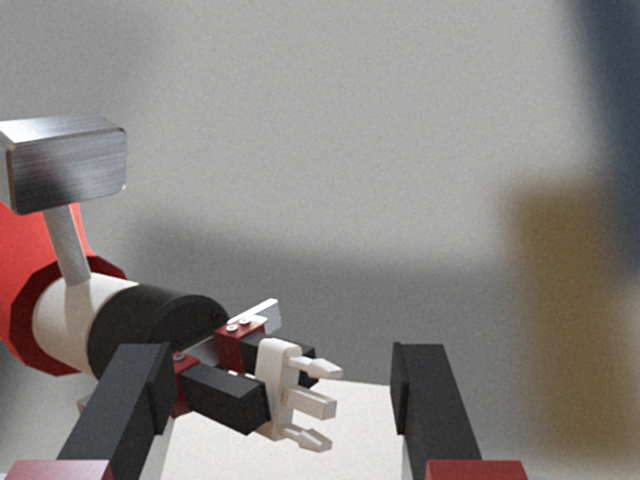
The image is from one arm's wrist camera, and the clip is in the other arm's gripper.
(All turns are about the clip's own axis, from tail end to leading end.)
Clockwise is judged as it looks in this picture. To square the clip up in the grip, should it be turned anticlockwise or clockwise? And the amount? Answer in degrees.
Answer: 23 degrees anticlockwise
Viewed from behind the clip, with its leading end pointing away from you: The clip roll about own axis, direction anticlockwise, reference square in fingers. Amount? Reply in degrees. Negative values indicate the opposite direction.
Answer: 23
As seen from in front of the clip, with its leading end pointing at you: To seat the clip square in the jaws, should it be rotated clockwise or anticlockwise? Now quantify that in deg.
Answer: 23 degrees anticlockwise
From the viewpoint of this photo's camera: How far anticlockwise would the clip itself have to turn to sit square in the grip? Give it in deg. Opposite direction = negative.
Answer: 23
